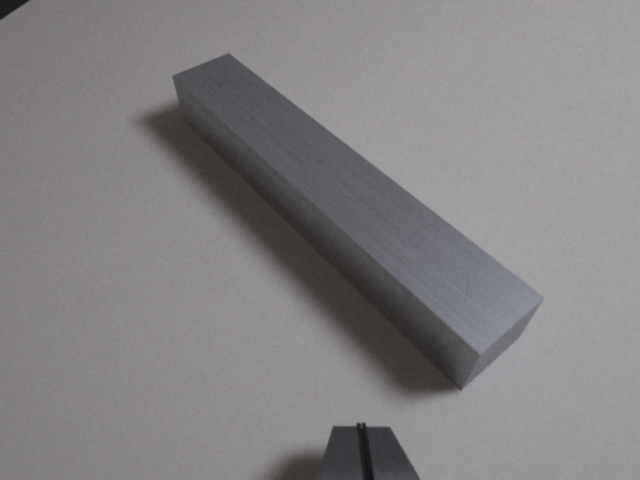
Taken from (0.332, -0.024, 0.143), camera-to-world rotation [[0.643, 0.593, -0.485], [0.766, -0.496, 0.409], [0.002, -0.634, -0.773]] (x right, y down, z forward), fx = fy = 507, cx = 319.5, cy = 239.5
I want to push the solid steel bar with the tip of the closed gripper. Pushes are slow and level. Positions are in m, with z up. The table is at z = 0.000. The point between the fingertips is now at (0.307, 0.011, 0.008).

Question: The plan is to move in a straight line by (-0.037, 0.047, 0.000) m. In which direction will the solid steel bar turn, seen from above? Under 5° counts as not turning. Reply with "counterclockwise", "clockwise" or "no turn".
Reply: counterclockwise

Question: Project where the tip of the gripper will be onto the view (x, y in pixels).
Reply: (388, 264)

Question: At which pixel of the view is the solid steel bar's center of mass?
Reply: (321, 188)

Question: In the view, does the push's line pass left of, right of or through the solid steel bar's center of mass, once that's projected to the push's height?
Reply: Right of it
